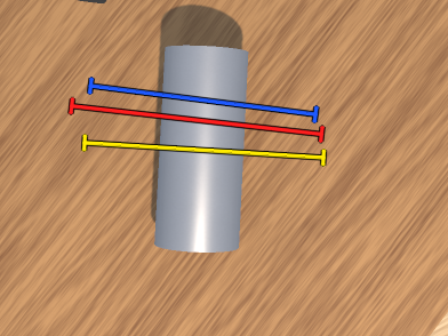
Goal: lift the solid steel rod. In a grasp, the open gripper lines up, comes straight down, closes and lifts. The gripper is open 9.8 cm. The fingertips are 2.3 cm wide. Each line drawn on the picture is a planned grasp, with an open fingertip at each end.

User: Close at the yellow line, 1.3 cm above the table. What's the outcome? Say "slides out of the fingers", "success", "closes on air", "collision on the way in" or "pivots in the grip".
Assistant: success
